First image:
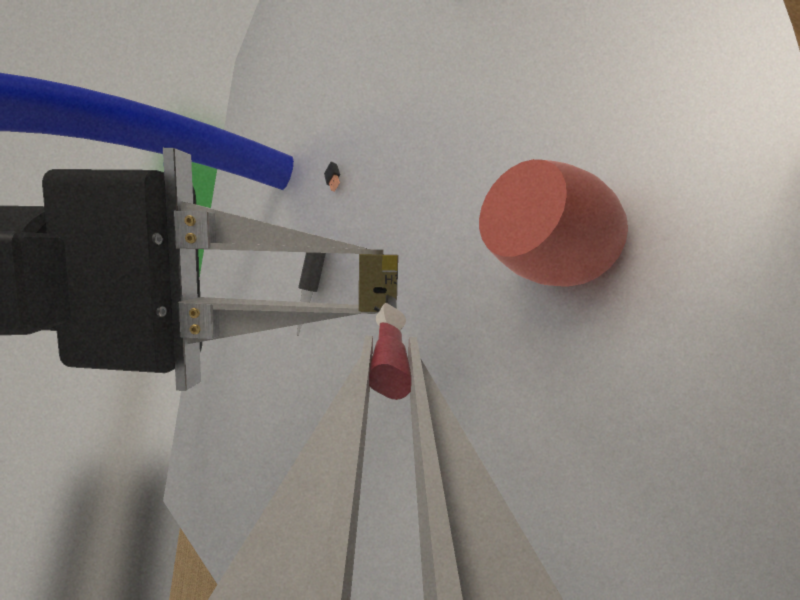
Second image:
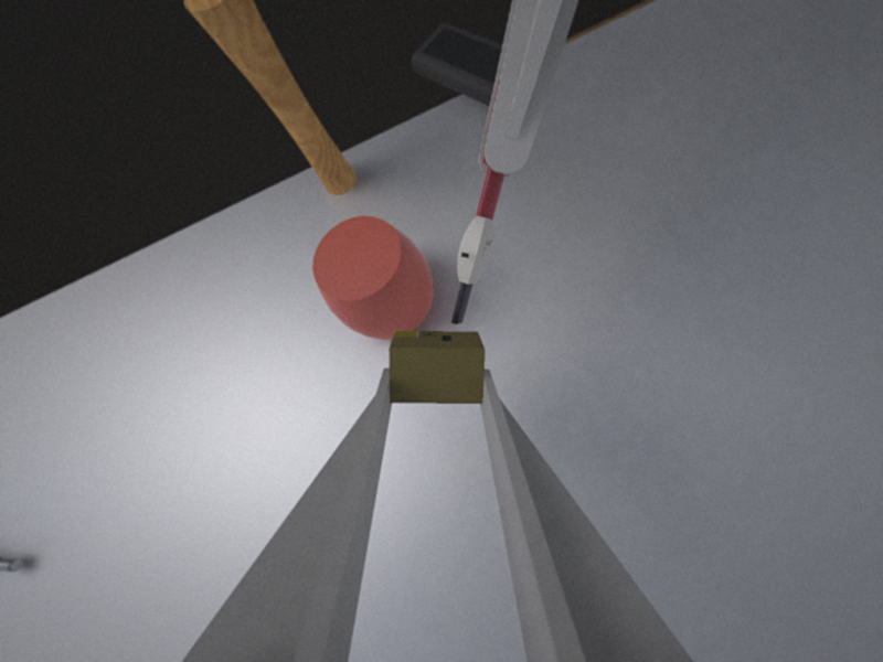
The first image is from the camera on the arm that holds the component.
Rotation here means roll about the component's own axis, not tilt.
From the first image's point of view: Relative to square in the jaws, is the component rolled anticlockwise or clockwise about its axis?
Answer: clockwise

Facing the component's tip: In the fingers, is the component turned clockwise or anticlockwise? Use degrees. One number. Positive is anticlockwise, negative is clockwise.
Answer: 31

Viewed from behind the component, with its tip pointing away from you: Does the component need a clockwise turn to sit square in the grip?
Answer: no

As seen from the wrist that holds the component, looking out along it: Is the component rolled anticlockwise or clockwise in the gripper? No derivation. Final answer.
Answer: clockwise
